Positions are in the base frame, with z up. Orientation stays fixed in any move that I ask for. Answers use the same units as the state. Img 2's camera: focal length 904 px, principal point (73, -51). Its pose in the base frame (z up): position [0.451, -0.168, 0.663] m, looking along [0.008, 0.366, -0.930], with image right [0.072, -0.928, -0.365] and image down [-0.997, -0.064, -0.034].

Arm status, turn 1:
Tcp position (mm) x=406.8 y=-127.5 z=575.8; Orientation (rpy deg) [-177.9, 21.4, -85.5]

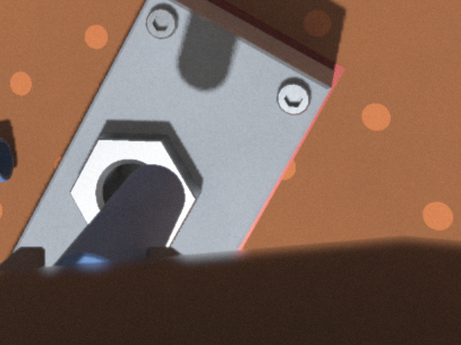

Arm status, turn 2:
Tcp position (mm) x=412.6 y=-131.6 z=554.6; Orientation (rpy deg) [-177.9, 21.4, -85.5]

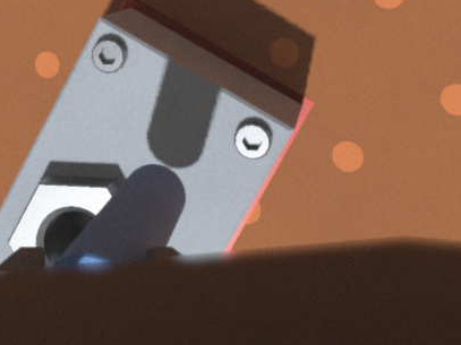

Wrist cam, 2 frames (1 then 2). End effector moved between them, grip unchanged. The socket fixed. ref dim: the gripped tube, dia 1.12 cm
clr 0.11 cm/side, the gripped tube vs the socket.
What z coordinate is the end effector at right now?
554.6 mm

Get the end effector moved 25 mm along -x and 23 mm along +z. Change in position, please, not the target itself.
x=-25.0 y=0.0 z=23.0
